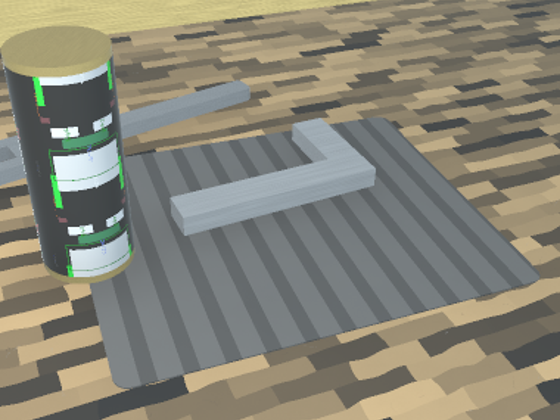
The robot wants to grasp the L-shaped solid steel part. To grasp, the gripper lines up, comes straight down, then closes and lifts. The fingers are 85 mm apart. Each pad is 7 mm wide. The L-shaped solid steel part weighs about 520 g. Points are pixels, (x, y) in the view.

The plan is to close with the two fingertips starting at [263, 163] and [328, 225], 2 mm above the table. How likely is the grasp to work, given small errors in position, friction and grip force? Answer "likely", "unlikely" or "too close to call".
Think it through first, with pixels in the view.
Way in: clear.
The fingers overlap it by 12 mm from their tips.
Width at the pads: 24 mm
Once gripped, the pads press on it head-on.
Weight: about 520 g
Center of mass: [291, 177], 12 mm horizontally from the middle of where it's gripped
The pads can hold that.
Answer: likely
